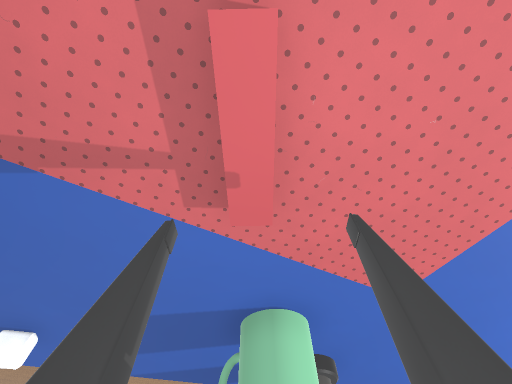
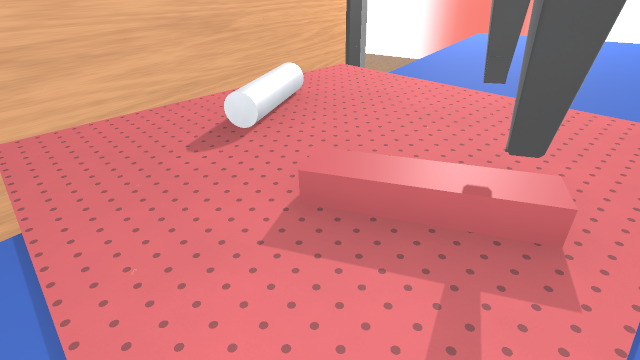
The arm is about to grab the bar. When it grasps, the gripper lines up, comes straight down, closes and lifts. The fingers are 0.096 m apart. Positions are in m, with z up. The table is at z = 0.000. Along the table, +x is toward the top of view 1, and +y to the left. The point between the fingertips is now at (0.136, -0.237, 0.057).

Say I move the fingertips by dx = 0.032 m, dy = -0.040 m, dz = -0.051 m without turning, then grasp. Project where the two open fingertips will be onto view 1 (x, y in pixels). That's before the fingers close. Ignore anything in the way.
(246, 136) and (394, 130)

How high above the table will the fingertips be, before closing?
0.006 m

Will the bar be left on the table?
Yes

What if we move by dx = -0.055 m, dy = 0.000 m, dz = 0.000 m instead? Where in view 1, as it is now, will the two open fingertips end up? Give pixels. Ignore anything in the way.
(190, 284) and (330, 280)

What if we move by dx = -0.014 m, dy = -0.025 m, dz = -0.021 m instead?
(225, 220) and (371, 215)

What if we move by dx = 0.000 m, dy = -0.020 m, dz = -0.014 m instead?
(214, 210) and (373, 205)

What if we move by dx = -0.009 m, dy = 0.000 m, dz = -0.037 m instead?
(191, 199) and (328, 194)

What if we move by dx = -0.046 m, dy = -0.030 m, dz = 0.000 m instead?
(233, 276) and (378, 271)

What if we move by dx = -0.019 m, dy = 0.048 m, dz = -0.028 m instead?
(121, 218) and (259, 213)

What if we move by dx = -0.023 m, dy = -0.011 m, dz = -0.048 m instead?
(211, 204) and (336, 200)

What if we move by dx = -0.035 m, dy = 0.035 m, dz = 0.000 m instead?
(131, 266) and (280, 262)
